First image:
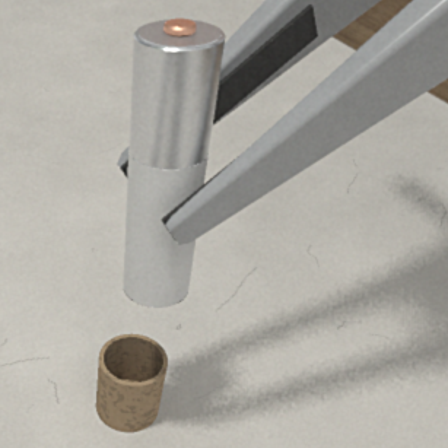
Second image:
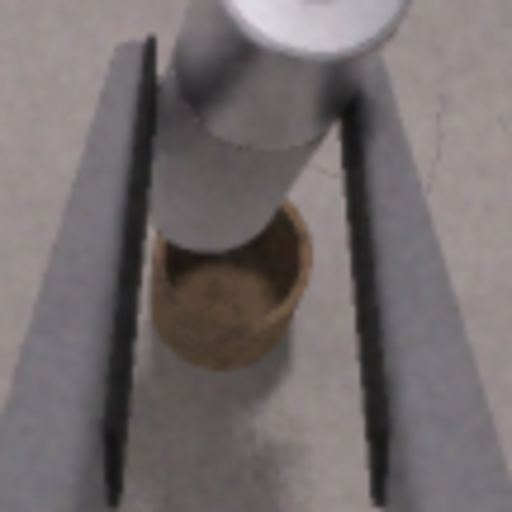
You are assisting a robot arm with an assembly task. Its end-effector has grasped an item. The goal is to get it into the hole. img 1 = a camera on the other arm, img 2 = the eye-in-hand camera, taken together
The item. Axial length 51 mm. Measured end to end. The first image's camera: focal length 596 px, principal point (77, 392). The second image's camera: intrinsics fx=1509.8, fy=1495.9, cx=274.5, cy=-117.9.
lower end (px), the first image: (155, 288)
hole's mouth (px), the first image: (133, 359)
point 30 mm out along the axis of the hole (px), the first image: (145, 270)
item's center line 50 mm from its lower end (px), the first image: (179, 32)
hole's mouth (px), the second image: (233, 253)
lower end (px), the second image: (206, 179)
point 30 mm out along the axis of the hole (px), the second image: (255, 173)
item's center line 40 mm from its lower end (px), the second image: (285, 19)
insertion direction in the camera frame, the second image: [-0.10, 0.47, 0.87]
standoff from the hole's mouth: 28.4 mm
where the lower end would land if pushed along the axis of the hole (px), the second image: (192, 254)
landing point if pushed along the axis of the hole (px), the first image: (142, 371)
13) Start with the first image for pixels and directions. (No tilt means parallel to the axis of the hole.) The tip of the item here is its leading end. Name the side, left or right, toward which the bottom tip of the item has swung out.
right
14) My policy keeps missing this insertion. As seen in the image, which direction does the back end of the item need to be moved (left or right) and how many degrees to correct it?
Right, 3 degrees
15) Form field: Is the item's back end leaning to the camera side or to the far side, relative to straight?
The back end leans 4° to the far side.
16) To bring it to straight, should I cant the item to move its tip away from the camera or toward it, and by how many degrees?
Tip away from the camera, 4°
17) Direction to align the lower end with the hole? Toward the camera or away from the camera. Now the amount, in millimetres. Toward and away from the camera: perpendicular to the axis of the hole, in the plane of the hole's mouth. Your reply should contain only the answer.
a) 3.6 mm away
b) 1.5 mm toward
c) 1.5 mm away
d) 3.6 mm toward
a
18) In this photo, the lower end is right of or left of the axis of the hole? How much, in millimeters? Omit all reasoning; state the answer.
right, 2.8 mm
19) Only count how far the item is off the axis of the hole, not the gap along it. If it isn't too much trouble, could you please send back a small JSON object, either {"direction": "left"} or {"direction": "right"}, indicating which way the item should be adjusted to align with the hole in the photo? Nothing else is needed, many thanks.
{"direction": "left"}
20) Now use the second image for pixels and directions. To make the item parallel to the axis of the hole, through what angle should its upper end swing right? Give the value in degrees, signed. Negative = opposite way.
-5
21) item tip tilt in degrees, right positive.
-5
